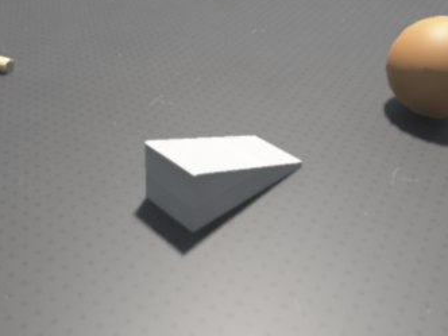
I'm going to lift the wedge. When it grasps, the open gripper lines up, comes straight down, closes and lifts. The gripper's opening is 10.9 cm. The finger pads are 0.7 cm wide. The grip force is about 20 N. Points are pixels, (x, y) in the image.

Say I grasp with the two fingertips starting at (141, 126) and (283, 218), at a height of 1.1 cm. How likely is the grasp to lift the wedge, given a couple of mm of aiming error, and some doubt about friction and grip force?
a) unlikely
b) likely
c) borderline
b
